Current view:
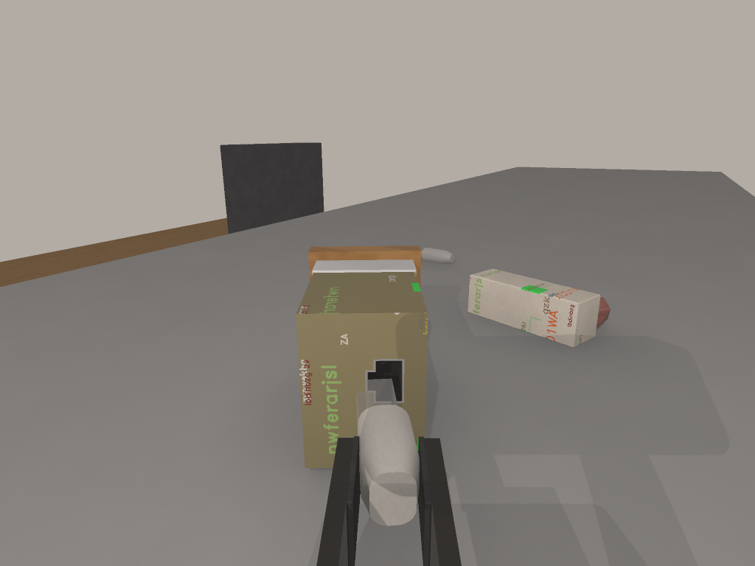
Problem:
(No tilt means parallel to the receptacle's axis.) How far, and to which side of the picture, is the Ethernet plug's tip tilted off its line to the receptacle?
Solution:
4° to the left

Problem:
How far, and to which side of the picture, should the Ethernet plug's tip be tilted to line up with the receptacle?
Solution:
4° to the right

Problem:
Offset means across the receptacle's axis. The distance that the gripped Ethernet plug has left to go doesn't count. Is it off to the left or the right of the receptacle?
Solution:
left

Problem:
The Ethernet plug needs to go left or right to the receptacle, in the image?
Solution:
Right
